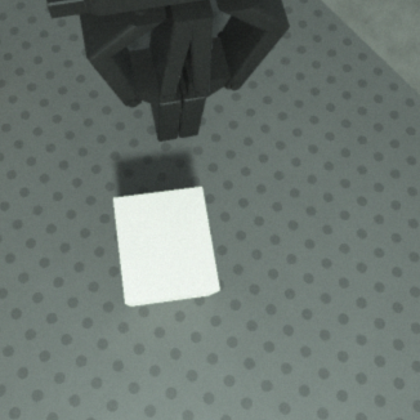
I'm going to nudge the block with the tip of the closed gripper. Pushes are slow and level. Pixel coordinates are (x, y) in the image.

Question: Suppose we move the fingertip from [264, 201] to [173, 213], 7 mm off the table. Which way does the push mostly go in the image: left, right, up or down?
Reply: left

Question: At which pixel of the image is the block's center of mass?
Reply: [164, 250]

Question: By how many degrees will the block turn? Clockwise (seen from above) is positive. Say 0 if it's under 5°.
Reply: -33
